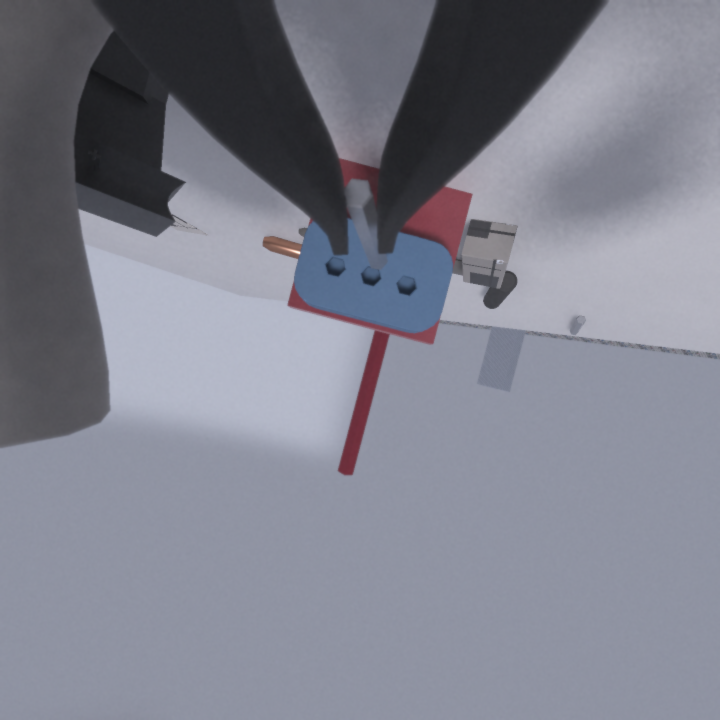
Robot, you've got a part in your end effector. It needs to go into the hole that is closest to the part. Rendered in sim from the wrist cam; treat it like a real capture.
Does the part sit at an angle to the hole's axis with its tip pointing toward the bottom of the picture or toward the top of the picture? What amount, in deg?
1° down
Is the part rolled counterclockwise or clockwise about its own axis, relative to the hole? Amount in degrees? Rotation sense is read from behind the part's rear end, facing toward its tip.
4° counterclockwise
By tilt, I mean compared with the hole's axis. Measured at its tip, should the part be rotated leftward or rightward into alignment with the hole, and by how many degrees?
Leftward, 8°
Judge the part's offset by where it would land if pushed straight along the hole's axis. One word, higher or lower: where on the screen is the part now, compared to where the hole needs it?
higher
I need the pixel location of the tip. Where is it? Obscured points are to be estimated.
(378, 260)
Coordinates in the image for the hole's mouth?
(371, 275)
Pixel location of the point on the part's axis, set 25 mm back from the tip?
(370, 237)
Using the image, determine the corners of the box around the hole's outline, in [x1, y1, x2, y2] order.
[361, 265, 380, 285]
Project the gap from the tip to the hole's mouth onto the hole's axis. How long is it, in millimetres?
Unclear from nearly end-on: about 5 to 21 mm. A look from the side would settle it.
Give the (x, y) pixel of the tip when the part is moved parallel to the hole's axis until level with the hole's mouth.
(376, 268)
